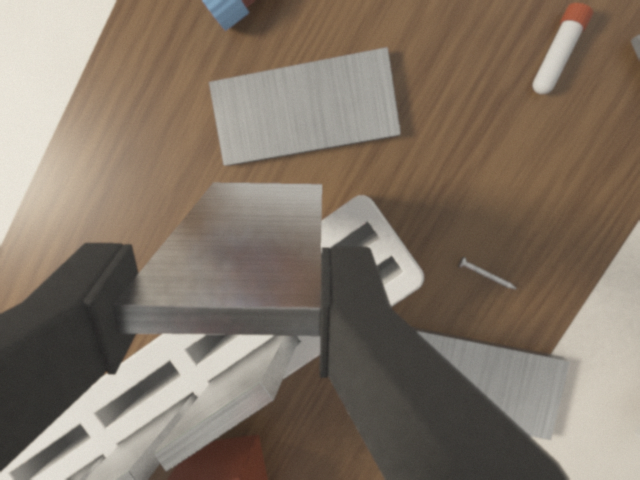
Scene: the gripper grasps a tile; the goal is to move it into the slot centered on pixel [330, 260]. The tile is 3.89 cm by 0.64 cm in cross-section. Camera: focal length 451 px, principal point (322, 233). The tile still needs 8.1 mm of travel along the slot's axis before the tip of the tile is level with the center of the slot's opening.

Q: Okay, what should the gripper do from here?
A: Swing the tile's back end 5 degrees left and 17 degrees up in the image, pivoting on its leading end. Roll it 37 degrees counterclockwise, as seen from its back end. Move the tile 22.1 mm right and 25.8 mm down in the image. Then guide it straight in.
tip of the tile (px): (267, 191)
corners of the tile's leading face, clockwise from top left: (213, 182), (321, 184), (321, 201), (214, 199)
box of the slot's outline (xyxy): [282, 221, 379, 297]
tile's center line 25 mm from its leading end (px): (258, 215)
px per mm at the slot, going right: 2.6
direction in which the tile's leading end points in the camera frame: [0.00, -0.38, 0.92]
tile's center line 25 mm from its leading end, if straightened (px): (251, 191)
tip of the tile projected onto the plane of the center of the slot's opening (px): (272, 192)
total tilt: 18 degrees
